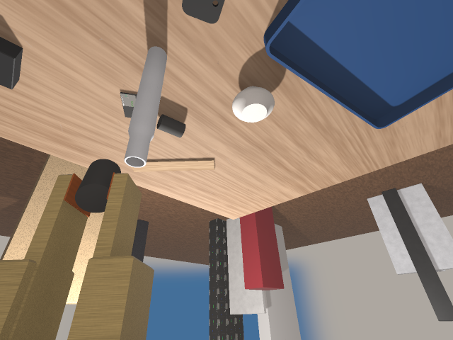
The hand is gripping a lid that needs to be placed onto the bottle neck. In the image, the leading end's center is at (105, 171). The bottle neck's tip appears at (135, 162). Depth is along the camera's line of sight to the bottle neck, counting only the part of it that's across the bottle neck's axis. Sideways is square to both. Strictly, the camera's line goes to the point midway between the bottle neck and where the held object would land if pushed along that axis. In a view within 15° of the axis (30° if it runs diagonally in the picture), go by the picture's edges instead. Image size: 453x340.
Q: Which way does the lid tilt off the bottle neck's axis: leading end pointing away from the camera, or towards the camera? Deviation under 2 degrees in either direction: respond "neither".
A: away
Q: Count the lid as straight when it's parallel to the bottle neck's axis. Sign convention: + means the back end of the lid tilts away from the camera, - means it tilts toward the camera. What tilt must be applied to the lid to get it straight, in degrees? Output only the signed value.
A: +31
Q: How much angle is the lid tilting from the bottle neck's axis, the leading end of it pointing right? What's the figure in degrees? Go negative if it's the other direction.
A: 0
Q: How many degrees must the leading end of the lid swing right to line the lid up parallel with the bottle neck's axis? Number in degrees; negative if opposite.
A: 0
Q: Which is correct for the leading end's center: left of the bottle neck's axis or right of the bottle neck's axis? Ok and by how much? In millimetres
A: 14.1 mm left
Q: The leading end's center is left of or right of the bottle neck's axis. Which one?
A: left
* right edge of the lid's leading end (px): (120, 175)
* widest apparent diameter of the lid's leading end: 33 px
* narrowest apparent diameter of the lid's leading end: 25 px
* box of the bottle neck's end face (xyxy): [123, 156, 146, 167]
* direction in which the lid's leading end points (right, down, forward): [-0.27, -0.48, 0.83]
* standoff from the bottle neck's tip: 6.1 mm
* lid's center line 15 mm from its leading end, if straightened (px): (98, 195)
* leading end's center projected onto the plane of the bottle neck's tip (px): (107, 163)
